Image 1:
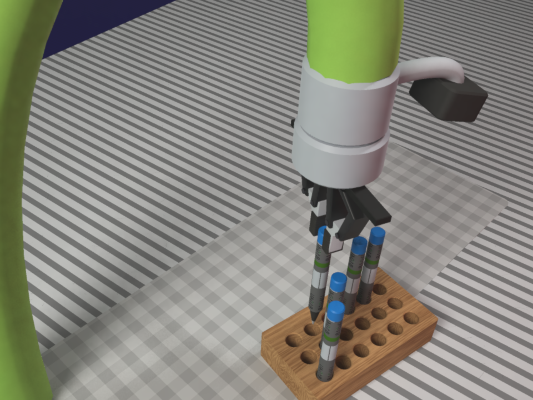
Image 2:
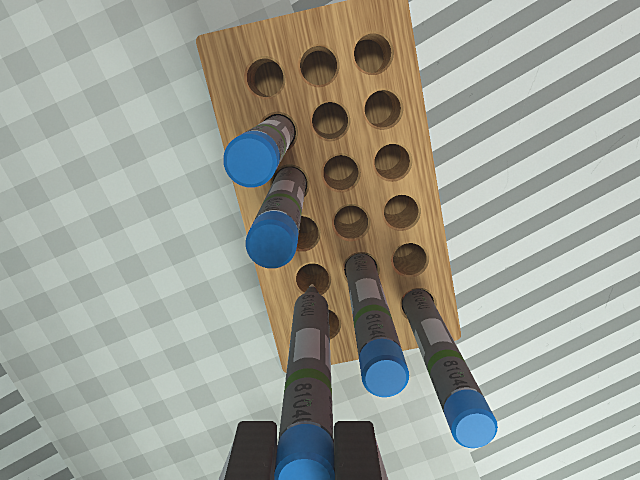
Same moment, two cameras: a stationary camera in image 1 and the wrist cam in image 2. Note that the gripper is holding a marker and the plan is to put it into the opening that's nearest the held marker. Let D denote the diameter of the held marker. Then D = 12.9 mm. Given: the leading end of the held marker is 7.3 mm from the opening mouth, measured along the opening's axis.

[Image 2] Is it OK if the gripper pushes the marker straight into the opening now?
Yes. It's lined up and straight, so guide it straight in.
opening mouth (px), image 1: (312, 328)
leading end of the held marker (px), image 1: (313, 323)
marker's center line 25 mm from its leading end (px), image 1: (315, 305)
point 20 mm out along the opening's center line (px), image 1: (314, 314)
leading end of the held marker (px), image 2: (312, 285)
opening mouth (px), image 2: (312, 279)
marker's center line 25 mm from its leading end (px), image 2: (311, 309)
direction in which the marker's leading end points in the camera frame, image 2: [0.00, -0.27, 0.96]
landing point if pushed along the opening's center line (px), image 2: (312, 279)
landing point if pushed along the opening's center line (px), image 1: (312, 328)
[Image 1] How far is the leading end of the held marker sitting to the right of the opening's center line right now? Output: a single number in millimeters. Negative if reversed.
0.1
